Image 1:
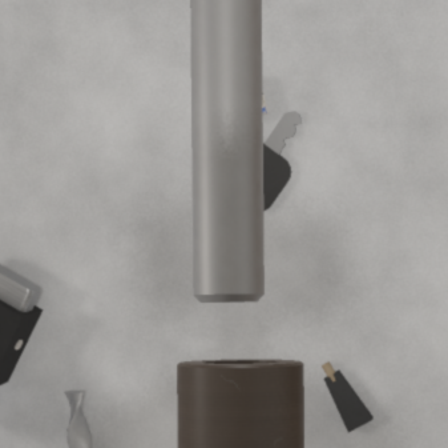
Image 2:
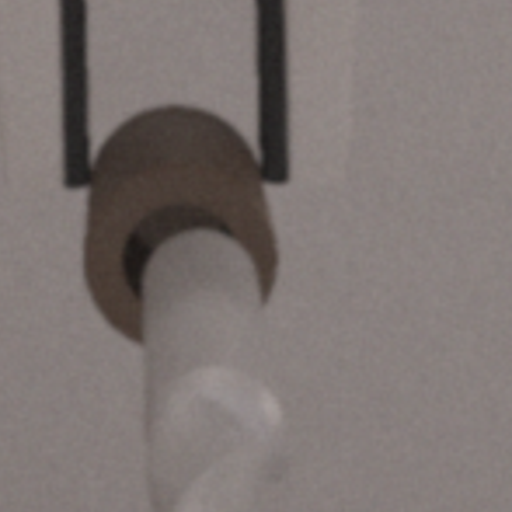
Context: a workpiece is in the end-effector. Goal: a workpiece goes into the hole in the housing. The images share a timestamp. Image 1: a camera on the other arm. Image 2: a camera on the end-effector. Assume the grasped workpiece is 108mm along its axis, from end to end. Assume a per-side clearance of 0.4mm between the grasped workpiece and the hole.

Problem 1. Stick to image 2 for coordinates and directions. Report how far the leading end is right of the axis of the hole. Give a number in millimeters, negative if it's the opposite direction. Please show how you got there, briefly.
Leading end at (199, 282), hole at (180, 260)
Gap along the axis ≈ 9.3 mm
Pushed straight in, it lands at (197, 259)
Its miss has a component of 16.9 px right
Scale that way ≈ 9.93 px/mm
Offset = 16.9 / 9.93 = 1.7 mm
Answer: 1.7

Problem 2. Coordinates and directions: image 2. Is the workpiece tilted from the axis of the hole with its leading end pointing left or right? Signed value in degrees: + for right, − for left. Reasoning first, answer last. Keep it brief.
Leading end at (199, 282)
50 mm back along its center line: (216, 444)
If it were straight, that would be at (216, 444)
The difference has a component of 0.0 px left
At about 12.87 px/mm, that's 0.0 / 12.87 = 0.0 mm
Its back end leans asin(0.0 / 50) = 0° that way
Answer: 0
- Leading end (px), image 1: (228, 302)
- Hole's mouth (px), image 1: (240, 362)
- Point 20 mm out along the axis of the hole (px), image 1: (239, 232)
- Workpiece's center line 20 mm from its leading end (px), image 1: (227, 172)
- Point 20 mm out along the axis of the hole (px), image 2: (184, 312)
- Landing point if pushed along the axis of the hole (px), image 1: (229, 362)
